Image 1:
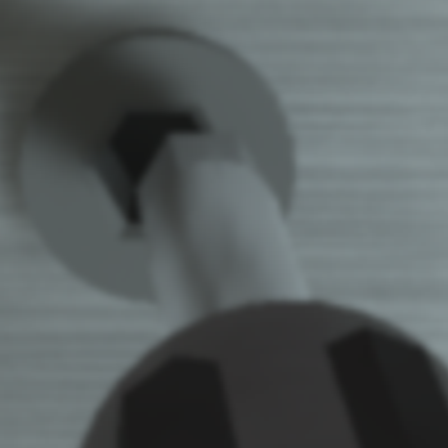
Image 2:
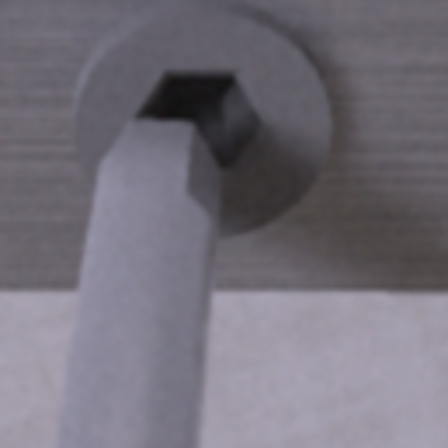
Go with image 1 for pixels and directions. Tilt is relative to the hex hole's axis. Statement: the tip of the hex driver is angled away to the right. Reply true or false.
false
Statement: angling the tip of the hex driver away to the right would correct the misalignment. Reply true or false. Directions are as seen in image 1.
true
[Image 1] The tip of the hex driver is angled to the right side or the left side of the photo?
It is angled to the left side.
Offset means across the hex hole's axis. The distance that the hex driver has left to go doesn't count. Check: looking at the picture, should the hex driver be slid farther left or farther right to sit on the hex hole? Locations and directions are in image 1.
Farther left
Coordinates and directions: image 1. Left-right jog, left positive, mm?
3.3 mm
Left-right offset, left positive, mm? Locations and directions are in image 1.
-3.3 mm
